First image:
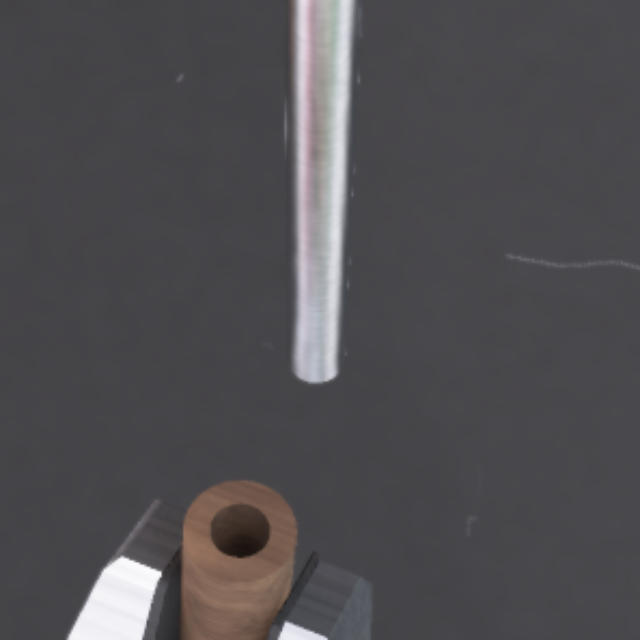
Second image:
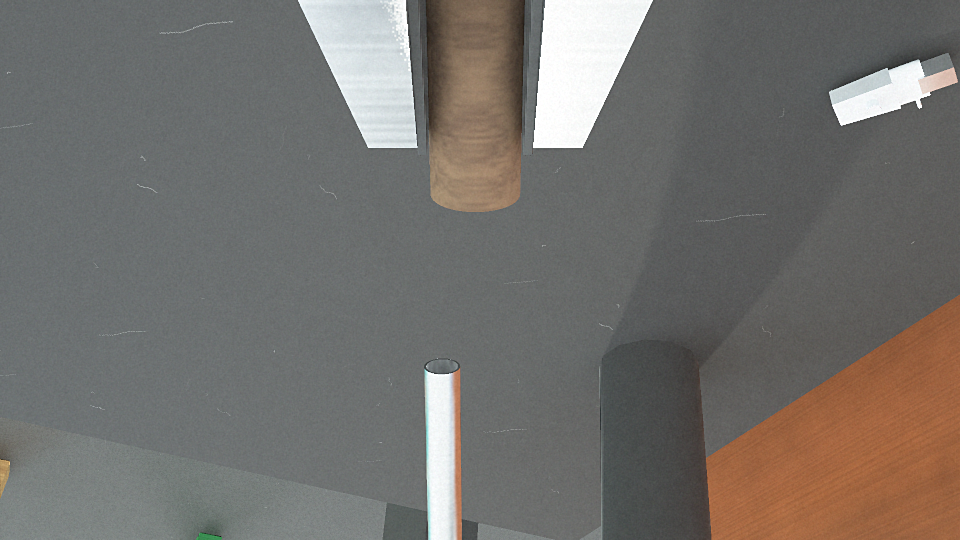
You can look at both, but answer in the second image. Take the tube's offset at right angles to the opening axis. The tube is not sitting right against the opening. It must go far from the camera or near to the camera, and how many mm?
Near to the camera, by 4 mm.
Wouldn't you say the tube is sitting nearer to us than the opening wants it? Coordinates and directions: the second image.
No
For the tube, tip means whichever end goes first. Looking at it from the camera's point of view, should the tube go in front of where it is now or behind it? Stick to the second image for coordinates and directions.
front
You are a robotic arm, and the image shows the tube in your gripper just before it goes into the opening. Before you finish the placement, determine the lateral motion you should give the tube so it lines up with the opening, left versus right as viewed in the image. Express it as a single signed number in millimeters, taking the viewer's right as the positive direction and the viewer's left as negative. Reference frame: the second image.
+5 mm
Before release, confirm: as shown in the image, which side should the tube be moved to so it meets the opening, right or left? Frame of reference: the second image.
Right
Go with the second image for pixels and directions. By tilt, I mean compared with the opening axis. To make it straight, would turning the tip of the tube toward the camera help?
Yes
